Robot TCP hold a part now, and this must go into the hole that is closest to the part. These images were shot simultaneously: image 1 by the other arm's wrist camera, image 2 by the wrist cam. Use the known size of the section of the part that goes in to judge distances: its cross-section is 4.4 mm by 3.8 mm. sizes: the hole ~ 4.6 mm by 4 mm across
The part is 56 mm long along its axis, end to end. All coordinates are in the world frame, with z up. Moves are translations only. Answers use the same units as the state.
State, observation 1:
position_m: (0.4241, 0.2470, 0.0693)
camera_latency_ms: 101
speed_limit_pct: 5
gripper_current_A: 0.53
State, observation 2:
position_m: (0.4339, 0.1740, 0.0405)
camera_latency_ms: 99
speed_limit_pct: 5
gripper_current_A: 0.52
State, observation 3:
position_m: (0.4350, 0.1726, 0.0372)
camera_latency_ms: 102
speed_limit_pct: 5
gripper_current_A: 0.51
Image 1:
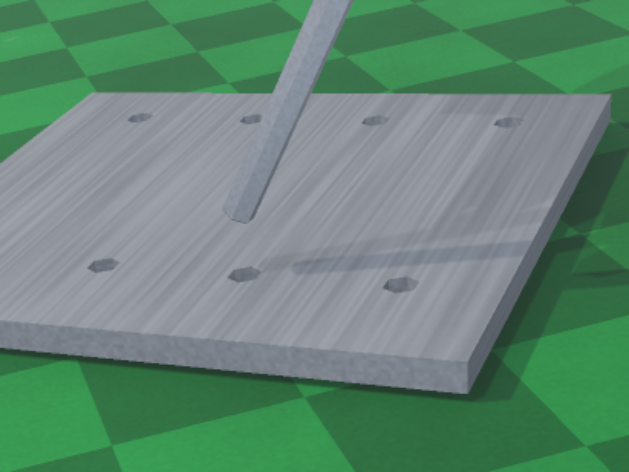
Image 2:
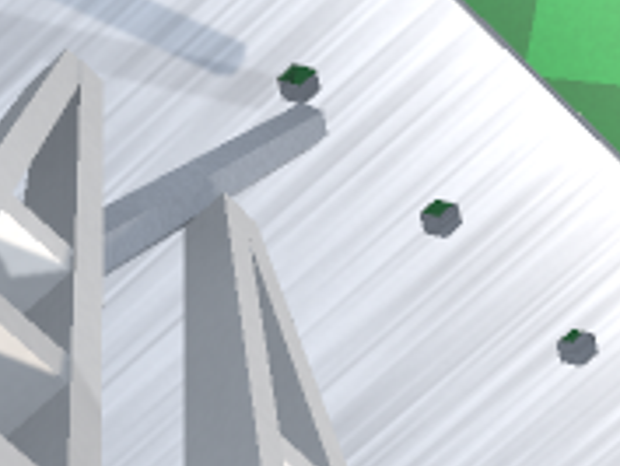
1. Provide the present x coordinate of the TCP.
0.4350

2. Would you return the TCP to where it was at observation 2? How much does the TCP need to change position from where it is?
(-0.0011, 0.0014, 0.0033)

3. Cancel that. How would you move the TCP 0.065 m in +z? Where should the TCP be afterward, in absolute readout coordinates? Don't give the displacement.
(0.4350, 0.1726, 0.1022)
